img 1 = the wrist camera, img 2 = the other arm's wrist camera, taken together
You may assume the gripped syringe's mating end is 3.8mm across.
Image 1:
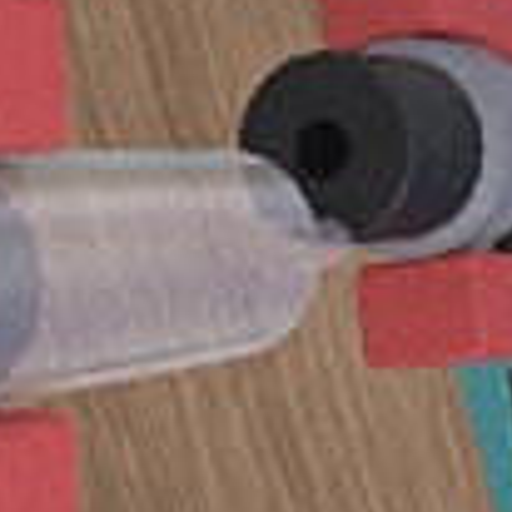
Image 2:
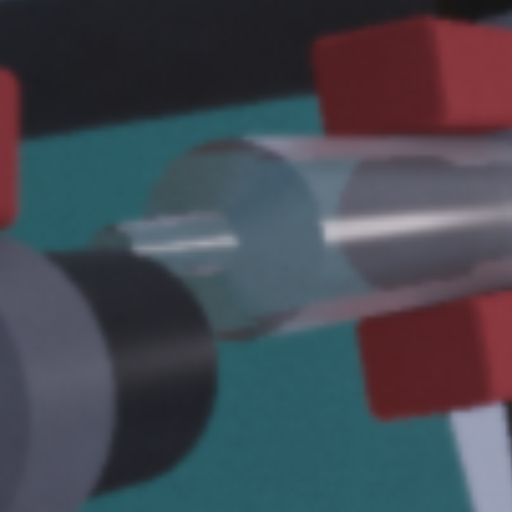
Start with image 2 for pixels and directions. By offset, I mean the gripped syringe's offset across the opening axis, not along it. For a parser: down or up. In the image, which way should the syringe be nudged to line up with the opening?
down

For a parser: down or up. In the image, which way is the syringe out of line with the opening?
up

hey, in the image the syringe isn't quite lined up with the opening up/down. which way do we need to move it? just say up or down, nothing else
down
